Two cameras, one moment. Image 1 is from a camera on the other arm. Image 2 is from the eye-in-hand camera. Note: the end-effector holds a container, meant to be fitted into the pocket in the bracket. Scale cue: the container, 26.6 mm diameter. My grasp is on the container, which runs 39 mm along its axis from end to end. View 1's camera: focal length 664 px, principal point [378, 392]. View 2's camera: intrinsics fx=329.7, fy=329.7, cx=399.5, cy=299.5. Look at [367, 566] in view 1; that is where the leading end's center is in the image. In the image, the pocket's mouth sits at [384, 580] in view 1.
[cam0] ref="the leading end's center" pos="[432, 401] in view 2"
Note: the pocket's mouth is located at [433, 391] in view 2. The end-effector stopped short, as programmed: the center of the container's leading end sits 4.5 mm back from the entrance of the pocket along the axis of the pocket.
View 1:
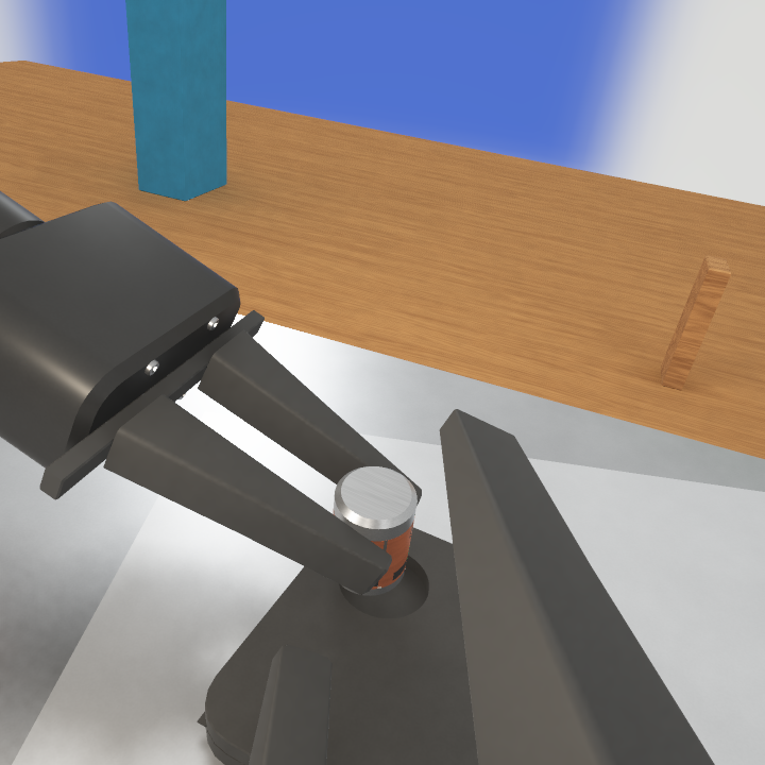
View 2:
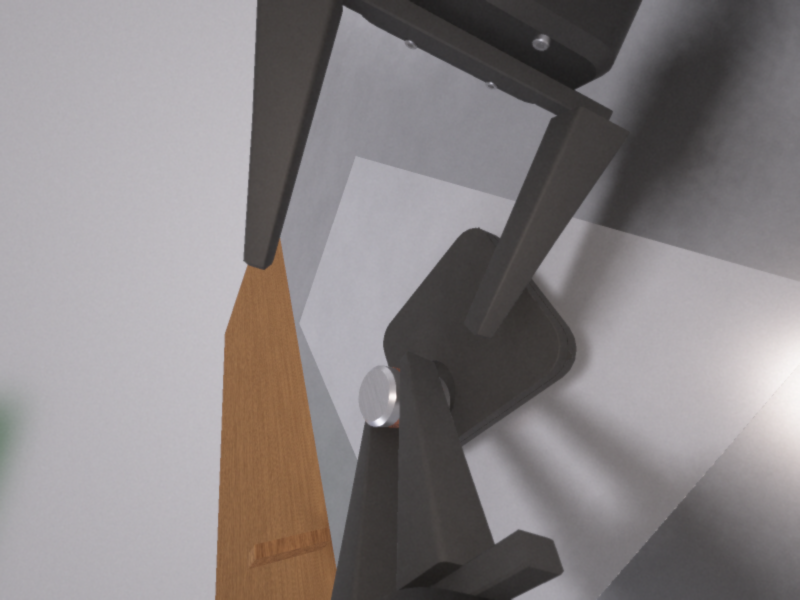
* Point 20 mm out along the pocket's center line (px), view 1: [391, 540]
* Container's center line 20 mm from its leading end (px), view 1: [371, 530]
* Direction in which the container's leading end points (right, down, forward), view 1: [-0.08, 0.77, 0.63]
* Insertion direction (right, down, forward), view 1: [-0.12, 0.84, 0.53]
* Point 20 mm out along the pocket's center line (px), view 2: [404, 390]
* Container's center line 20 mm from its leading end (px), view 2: [404, 398]
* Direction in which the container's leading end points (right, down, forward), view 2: [0.74, 0.27, 0.61]
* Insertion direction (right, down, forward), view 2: [0.81, 0.17, 0.56]
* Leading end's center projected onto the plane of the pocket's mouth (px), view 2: [439, 401]
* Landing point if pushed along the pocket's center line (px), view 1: [366, 575]
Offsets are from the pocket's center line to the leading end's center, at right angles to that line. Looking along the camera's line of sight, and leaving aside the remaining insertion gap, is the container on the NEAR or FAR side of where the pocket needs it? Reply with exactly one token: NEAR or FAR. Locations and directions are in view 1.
FAR
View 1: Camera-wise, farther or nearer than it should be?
Farther
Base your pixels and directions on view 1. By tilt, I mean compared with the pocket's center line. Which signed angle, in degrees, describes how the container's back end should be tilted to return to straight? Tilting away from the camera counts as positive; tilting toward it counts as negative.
+7°
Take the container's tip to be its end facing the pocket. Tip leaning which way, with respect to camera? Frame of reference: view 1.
Away from the camera.
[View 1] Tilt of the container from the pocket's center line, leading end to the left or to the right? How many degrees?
1° right
